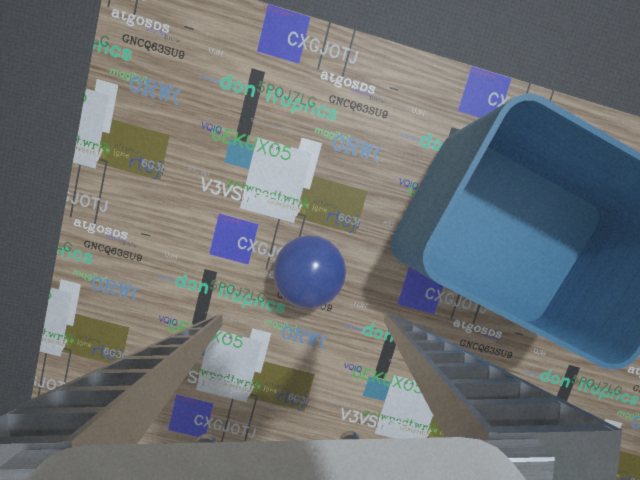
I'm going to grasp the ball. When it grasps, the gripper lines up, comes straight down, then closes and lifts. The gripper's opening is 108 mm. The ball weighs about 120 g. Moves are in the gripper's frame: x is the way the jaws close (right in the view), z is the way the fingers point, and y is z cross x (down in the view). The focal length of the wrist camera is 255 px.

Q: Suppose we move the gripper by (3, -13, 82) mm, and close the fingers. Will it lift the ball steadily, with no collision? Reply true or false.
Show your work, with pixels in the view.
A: Open fingertips: (255, 272) and (365, 270)
Their height above the table: 40 mm
Way in: clear.
The fingers overlap it by 32 mm from their tips.
Width at the pads: 70 mm
Once gripped, the pads press on it about 10° from head-on.
Weight: about 120 g
Center of mass: (309, 271), 1 mm horizontally from the middle of where it's gripped
The pads can hold that.
Answer: true
